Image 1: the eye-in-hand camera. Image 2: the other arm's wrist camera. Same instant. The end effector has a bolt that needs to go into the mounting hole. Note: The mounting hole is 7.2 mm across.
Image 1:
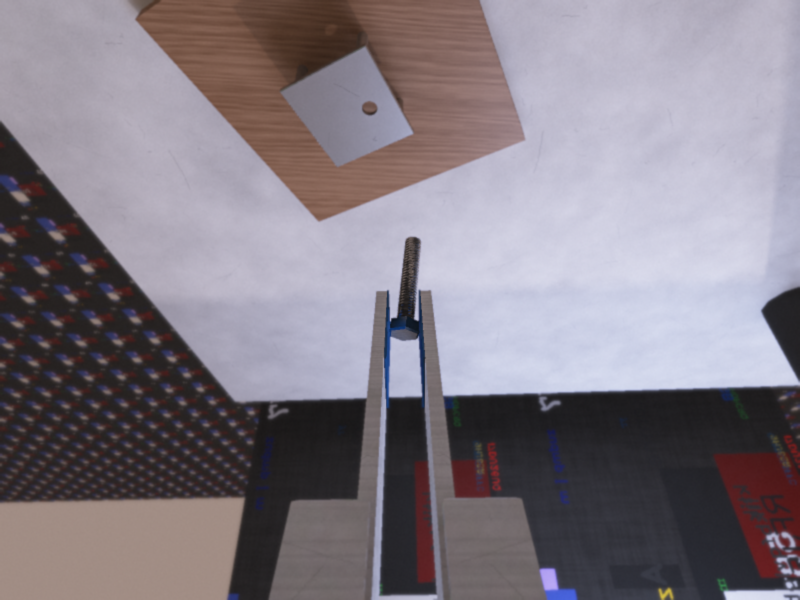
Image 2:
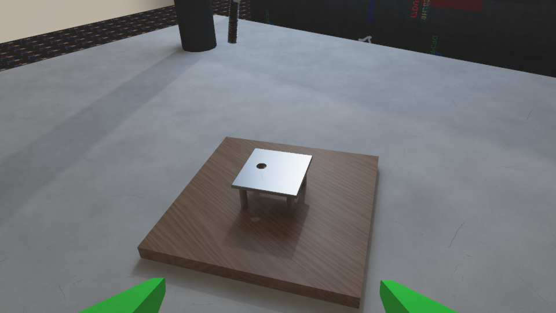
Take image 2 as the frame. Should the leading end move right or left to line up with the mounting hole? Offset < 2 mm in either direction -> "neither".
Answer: Right
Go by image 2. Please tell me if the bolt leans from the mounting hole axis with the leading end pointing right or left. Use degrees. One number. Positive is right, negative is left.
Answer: -9
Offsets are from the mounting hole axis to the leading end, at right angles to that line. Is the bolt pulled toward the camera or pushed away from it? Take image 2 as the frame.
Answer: pushed
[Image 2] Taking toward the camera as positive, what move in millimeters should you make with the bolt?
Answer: 13.2 mm
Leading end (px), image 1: [413, 240]
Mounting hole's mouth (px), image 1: [369, 108]
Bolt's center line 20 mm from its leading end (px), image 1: [408, 289]
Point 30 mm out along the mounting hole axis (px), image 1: [367, 149]
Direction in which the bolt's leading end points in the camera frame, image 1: [0.10, -0.88, 0.47]
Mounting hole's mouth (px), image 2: [261, 166]
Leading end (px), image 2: [232, 42]
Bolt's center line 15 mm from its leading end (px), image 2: [233, 16]
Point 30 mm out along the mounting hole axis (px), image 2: [258, 128]
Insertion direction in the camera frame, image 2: [0.03, 0.83, 0.55]
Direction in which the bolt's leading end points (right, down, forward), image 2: [-0.13, 0.84, 0.53]
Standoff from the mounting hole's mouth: 82.6 mm
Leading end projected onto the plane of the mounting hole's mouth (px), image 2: [243, 157]
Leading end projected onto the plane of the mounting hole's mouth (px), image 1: [409, 106]
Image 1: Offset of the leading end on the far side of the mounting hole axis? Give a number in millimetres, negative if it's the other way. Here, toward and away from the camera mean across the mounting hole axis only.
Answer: -1.3
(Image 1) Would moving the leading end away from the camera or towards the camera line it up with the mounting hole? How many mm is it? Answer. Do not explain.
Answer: 1.3 mm away
